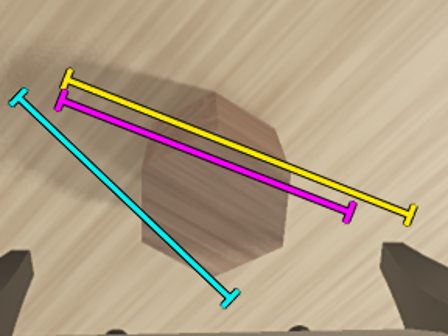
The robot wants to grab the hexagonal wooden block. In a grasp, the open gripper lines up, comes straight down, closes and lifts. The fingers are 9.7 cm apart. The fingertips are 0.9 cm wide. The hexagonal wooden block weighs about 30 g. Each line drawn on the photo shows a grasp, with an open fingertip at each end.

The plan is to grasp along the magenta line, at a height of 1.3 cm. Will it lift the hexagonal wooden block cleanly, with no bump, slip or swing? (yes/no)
yes
